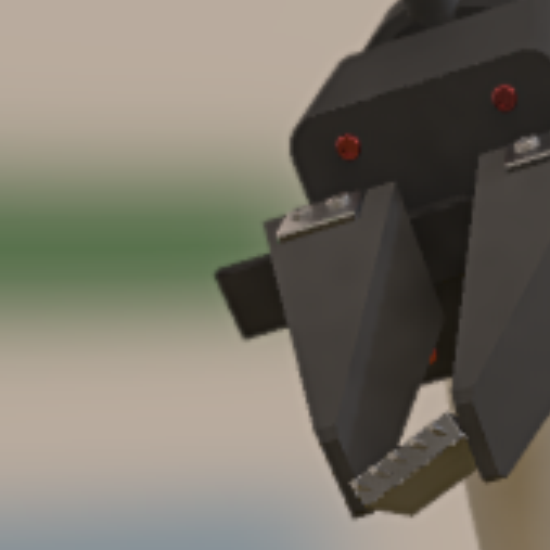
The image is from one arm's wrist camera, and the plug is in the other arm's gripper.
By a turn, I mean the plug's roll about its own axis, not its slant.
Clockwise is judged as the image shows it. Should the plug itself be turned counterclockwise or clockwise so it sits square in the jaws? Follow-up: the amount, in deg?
Clockwise, 20.1°
